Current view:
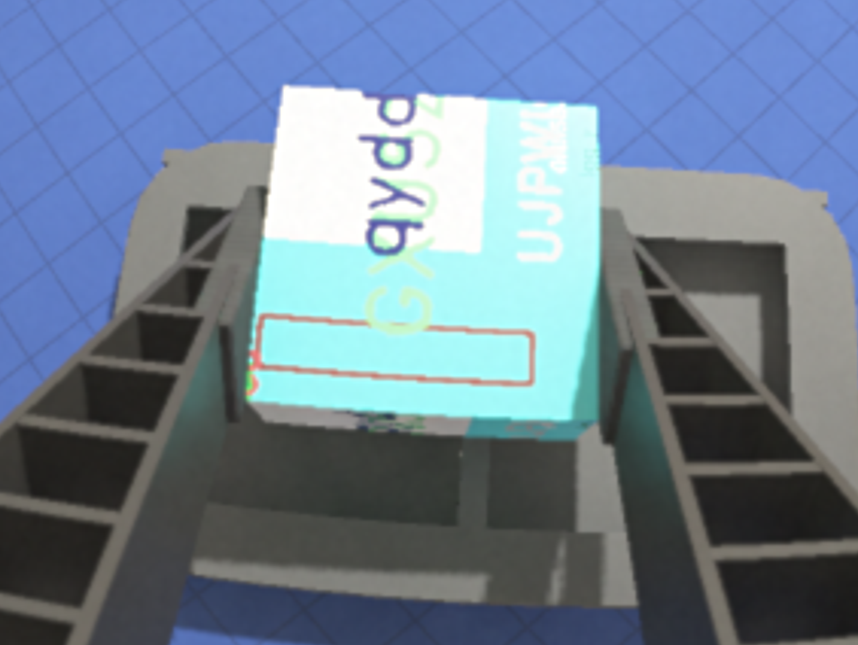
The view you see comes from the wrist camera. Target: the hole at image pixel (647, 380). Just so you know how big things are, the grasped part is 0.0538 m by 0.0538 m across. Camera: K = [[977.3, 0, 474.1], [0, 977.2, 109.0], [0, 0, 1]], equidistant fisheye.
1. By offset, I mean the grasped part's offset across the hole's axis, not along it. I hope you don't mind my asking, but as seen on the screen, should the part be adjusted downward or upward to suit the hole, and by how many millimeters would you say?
Downward, 17 mm

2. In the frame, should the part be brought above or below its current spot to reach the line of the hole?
Below

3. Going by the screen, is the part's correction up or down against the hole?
The correction is down on the screen.

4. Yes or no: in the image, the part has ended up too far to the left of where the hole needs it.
Yes

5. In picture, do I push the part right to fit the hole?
Yes

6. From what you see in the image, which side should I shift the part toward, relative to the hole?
The right
